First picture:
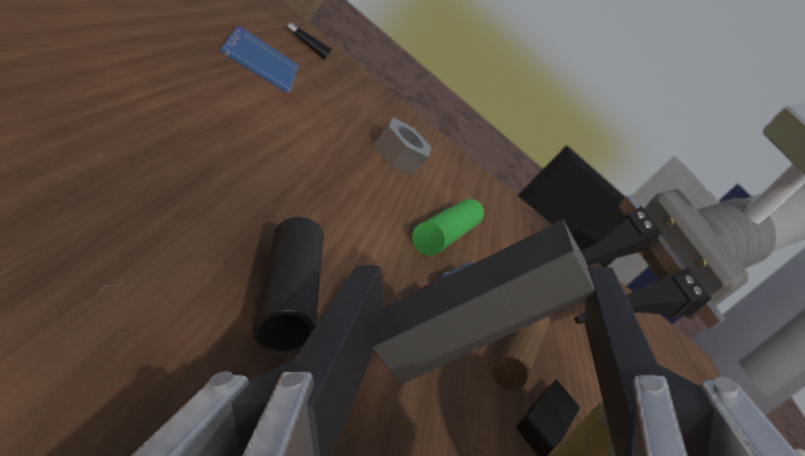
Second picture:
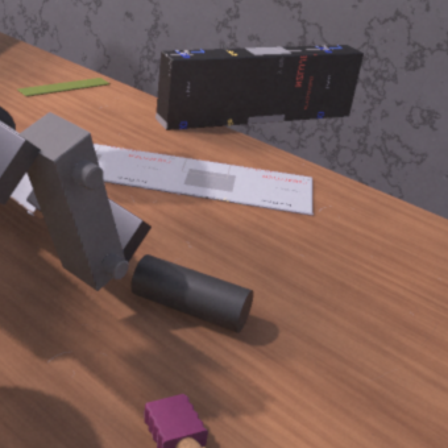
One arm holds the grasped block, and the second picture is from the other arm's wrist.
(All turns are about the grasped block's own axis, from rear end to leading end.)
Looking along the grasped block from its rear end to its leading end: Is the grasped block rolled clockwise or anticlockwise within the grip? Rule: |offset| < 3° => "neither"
Anticlockwise
